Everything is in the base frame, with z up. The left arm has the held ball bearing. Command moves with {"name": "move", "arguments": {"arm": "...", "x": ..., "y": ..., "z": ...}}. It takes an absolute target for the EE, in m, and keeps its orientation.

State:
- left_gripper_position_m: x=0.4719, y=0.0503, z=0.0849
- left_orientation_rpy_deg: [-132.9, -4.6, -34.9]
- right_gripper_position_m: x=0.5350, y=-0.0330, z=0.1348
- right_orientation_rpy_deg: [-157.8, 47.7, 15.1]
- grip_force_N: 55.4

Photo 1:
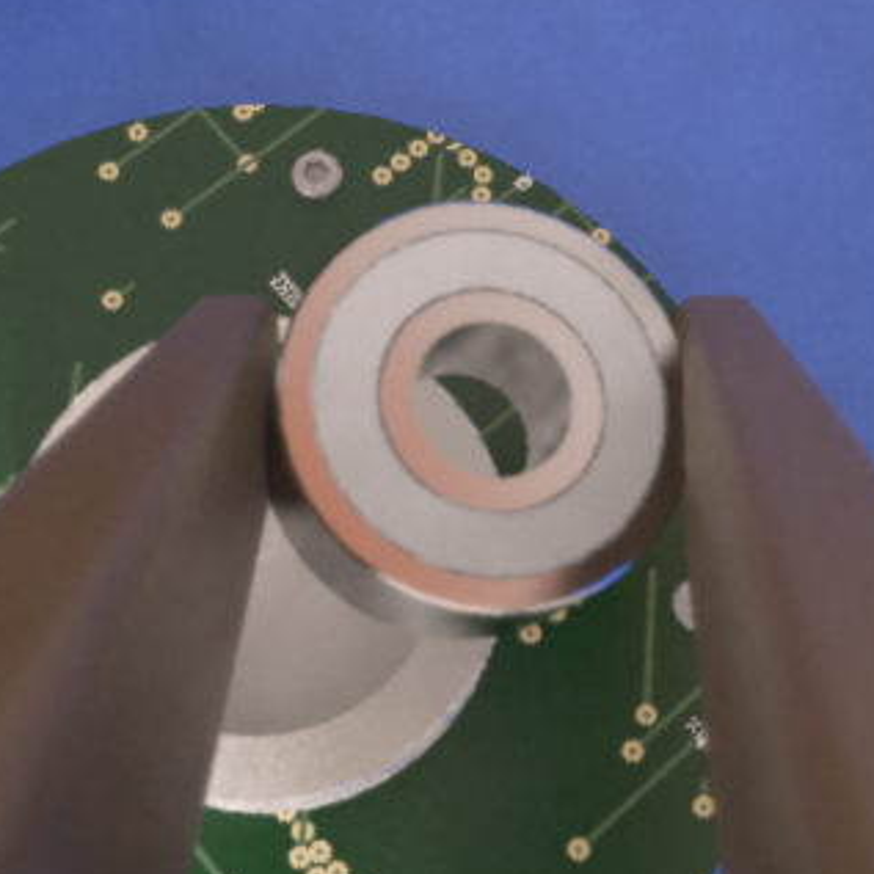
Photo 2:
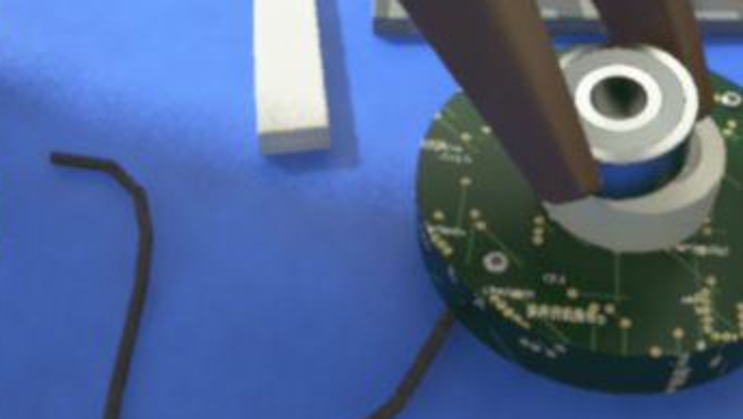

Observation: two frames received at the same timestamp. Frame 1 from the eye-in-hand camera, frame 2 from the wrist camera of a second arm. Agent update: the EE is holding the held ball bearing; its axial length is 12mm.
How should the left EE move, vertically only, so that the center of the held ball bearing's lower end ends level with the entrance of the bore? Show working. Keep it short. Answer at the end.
Now at x=0.4719, y=0.0503, z=0.0849
Move by x=0.0000, y=0.0000, z=-0.0146
x: 0.4719 + 0.0000 = 0.4719
y: 0.0503 + 0.0000 = 0.0503
z: 0.0849 - 0.0146 = 0.0703
Final answer: {"name": "move", "arguments": {"arm": "left", "x": 0.4719, "y": 0.0503, "z": 0.0703}}

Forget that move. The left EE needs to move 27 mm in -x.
{"name": "move", "arguments": {"arm": "left", "x": 0.4449, "y": 0.0503, "z": 0.0849}}

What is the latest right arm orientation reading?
[-157.8, 47.7, 15.1]
